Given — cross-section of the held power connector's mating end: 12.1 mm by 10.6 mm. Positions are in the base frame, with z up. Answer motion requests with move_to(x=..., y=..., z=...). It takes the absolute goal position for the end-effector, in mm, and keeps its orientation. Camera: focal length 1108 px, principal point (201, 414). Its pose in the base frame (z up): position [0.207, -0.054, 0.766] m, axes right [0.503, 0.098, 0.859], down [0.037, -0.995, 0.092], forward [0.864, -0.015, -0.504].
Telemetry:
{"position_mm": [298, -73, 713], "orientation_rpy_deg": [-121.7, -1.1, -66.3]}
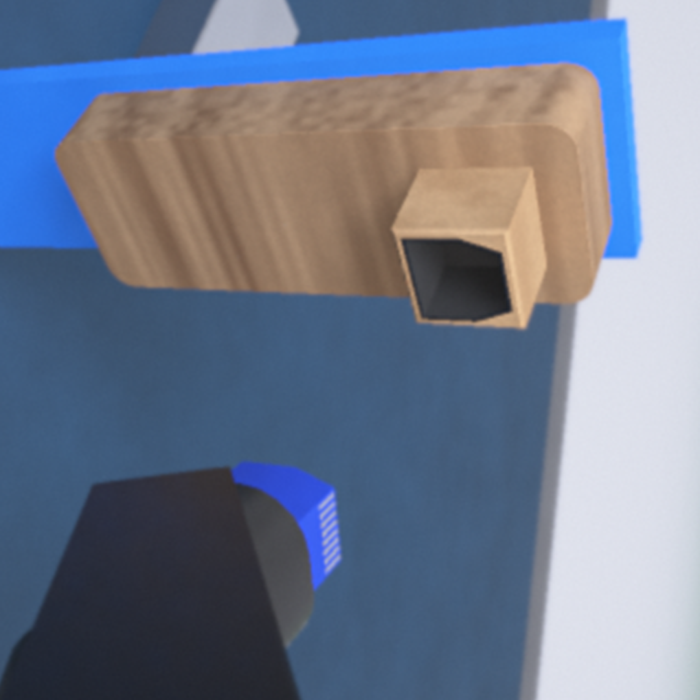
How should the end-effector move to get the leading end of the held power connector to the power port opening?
move_to(x=322, y=-44, z=721)
